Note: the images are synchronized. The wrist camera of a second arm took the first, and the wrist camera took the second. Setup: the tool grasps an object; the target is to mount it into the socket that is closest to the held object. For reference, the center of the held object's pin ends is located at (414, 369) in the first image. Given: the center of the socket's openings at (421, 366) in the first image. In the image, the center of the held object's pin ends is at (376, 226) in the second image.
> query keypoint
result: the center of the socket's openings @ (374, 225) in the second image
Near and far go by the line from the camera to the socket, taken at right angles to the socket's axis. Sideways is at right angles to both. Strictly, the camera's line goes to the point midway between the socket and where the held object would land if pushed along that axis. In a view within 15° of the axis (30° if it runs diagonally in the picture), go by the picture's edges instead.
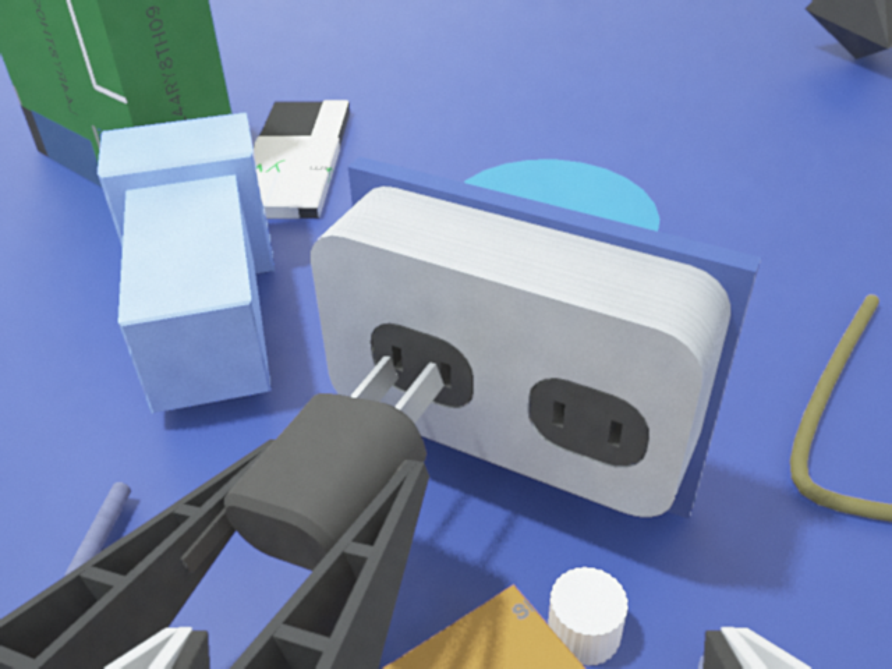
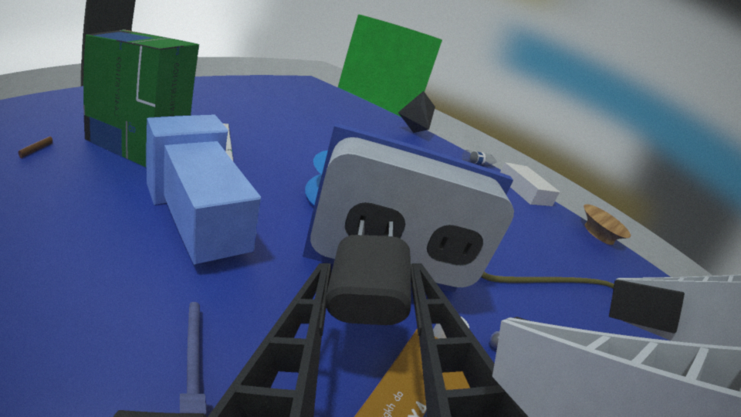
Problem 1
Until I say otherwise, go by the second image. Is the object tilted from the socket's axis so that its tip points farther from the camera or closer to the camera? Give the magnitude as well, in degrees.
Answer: Closer, 2 degrees

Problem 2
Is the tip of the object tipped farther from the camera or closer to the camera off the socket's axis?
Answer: Closer

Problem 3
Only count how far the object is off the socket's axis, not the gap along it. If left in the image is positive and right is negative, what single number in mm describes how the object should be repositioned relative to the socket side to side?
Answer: +0.8 mm

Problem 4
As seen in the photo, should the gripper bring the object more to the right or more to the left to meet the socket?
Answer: It should bring it more to the left.

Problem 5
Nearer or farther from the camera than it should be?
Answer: nearer

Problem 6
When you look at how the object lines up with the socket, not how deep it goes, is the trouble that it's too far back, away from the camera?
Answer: No

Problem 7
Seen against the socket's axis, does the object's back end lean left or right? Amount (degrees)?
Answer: Left, 3 degrees

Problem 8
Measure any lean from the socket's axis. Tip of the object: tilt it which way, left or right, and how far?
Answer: 3° to the left

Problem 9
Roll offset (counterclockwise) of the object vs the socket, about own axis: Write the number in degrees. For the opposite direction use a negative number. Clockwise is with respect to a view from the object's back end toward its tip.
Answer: 16

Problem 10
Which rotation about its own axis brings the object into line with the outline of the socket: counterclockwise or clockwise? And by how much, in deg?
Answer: Clockwise, 16 degrees
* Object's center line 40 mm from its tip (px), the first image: (309, 501)
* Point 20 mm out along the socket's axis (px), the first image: (376, 424)
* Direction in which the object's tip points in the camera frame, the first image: [0.49, -0.62, 0.61]
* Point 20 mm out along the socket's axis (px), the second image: (374, 251)
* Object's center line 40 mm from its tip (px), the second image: (369, 289)
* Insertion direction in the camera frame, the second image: [0.03, -0.50, 0.87]
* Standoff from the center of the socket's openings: 0.0034 m
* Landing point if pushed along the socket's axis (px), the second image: (376, 222)
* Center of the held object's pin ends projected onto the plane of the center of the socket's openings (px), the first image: (422, 360)

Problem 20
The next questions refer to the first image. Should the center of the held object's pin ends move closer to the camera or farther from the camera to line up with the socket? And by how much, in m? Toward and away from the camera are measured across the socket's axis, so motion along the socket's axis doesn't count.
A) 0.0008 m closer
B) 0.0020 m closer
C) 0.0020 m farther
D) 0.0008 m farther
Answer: C

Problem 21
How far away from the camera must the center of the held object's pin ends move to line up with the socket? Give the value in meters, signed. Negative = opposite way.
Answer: 0.0020
